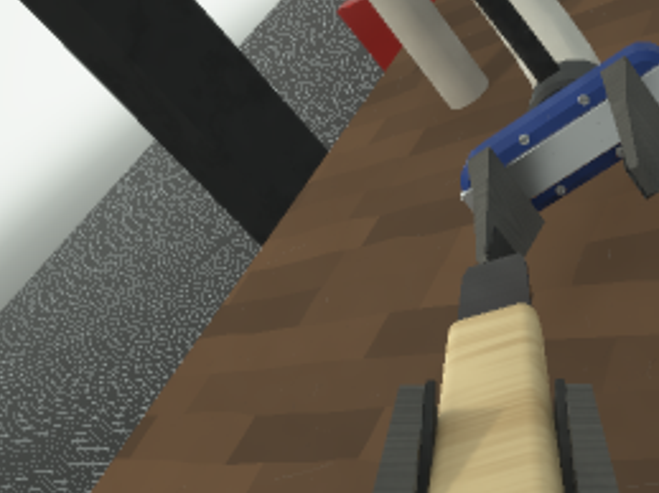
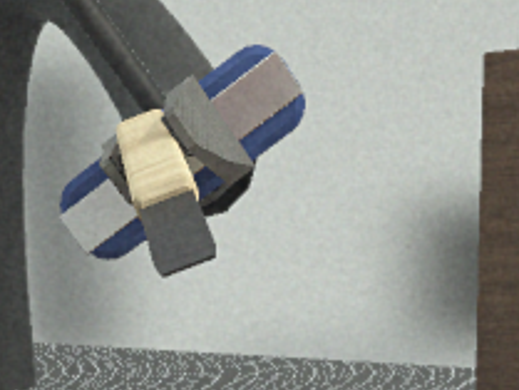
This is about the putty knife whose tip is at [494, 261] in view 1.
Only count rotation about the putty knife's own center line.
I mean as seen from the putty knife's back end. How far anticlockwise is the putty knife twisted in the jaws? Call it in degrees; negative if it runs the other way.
+16
